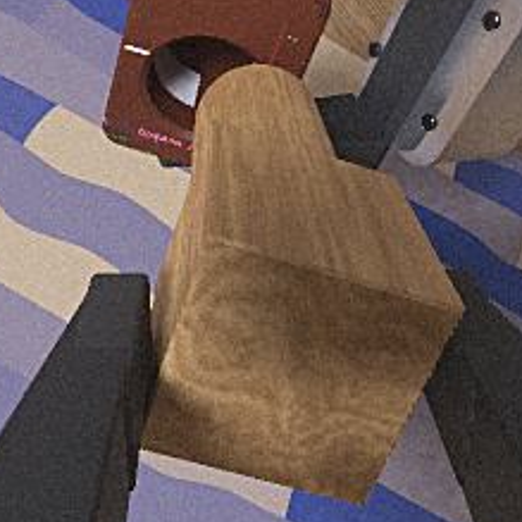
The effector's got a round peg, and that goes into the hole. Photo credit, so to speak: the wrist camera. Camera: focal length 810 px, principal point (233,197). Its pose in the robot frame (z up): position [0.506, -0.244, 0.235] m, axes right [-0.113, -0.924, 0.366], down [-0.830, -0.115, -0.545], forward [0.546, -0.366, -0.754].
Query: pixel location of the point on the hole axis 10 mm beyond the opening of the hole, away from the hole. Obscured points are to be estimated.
(199,120)
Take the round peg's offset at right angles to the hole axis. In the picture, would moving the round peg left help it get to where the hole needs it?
Yes
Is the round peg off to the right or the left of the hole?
It's off to the right.
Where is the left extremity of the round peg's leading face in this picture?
(195,115)
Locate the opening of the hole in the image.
(205,92)
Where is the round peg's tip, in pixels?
(257,125)
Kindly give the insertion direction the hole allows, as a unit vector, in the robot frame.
[0.95, -0.28, -0.12]
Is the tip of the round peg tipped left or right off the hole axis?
Left
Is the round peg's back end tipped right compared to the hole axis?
Yes
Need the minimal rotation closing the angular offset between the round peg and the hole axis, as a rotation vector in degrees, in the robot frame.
[-6, -21, 2]
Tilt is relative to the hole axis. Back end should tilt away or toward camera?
away
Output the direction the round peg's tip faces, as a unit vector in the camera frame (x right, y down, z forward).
[-0.02, -0.39, 0.92]
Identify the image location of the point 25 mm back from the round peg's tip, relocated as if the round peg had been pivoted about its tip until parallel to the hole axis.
(245,206)
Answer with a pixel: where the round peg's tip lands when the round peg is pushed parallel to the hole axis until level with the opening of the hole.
(260,98)
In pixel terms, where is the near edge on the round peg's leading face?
(267,65)
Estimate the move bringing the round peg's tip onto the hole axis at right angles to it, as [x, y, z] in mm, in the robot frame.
[2.8, 11.5, -4.3]
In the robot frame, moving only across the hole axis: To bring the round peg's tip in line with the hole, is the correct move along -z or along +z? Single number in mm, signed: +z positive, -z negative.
-4
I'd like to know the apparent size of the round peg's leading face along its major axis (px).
124
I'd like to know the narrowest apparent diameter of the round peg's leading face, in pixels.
117
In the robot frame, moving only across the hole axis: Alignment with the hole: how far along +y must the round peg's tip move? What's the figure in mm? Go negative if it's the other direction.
11
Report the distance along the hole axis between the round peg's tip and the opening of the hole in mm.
10 mm
